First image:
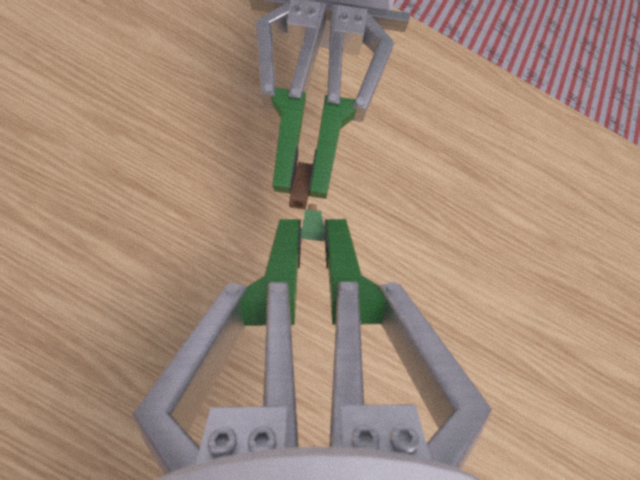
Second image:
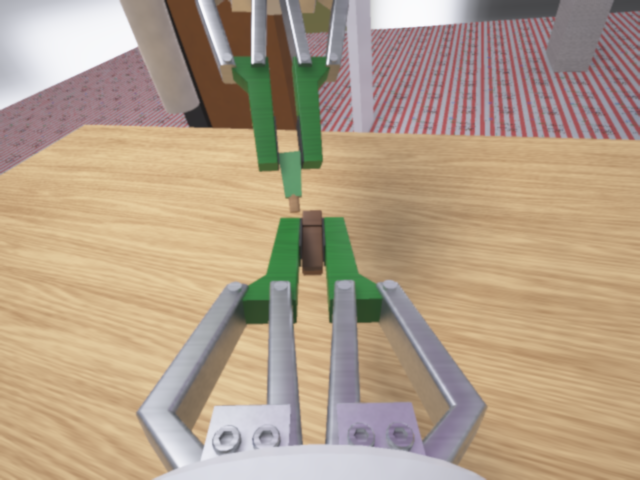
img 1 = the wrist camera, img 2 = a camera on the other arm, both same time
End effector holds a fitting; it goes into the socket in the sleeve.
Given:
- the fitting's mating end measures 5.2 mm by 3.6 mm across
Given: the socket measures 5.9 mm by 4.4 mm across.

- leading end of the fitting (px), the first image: (312, 206)
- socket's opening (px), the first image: (297, 204)
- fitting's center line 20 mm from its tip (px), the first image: (312, 225)
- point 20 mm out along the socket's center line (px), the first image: (291, 232)
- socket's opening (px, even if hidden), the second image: (312, 214)
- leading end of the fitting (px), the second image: (295, 212)
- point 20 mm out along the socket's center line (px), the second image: (311, 181)
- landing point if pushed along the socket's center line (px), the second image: (295, 213)
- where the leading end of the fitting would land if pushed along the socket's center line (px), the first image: (312, 205)
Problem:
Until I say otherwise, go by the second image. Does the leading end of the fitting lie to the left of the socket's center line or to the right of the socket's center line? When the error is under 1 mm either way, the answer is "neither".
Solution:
left
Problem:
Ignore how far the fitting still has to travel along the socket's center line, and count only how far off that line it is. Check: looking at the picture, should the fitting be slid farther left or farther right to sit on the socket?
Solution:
Farther right
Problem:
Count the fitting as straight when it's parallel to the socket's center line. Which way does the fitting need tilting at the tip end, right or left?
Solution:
Left
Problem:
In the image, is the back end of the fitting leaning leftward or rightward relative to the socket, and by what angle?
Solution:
Leftward, 6°
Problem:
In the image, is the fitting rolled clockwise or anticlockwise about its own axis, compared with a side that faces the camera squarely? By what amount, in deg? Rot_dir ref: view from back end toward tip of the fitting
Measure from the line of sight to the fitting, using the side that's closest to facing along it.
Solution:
Hard to tell from this view: probably between 37° clockwise and 3° anticlockwise. A closer look or another angle would help.
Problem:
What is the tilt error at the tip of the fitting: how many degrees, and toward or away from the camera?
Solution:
20° away from the camera
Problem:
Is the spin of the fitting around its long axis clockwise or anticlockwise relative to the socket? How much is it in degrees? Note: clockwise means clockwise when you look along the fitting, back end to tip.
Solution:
Unclear from this view: probably between 15° clockwise and 20° anticlockwise. A closer look or another angle would help.
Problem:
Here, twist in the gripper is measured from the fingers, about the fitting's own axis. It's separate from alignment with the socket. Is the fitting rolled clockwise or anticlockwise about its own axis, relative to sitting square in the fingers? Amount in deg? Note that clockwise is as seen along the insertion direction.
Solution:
Hard to tell from this view: probably between 20° clockwise and 14° anticlockwise. A closer look or another angle would help.
